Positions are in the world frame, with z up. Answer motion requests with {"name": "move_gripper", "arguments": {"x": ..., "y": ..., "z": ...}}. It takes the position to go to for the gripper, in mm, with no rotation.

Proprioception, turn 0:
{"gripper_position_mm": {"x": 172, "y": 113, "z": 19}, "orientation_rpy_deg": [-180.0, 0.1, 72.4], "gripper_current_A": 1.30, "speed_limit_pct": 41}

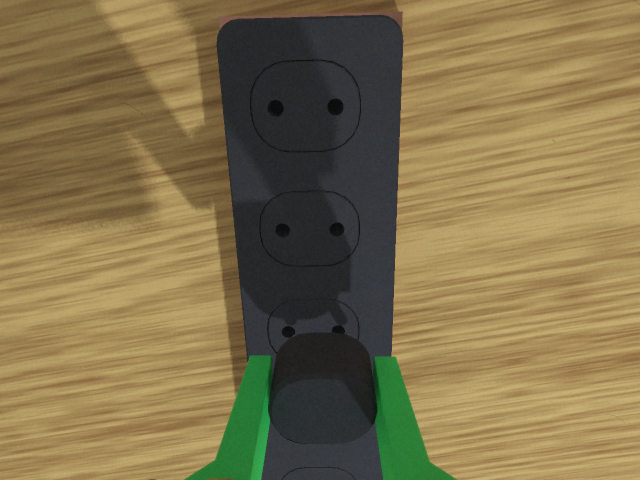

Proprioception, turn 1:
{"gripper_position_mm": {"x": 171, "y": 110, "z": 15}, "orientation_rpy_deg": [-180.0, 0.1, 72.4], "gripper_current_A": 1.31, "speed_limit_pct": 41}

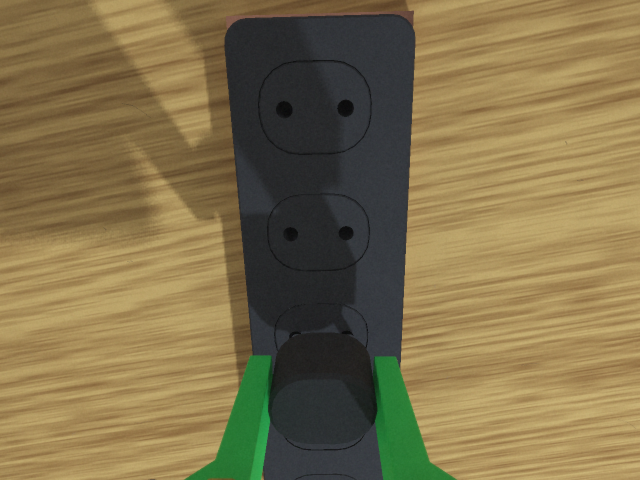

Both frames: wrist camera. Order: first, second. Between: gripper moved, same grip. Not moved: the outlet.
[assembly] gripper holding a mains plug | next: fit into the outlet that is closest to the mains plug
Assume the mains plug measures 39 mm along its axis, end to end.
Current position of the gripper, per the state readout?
{"x": 171, "y": 110, "z": 15}
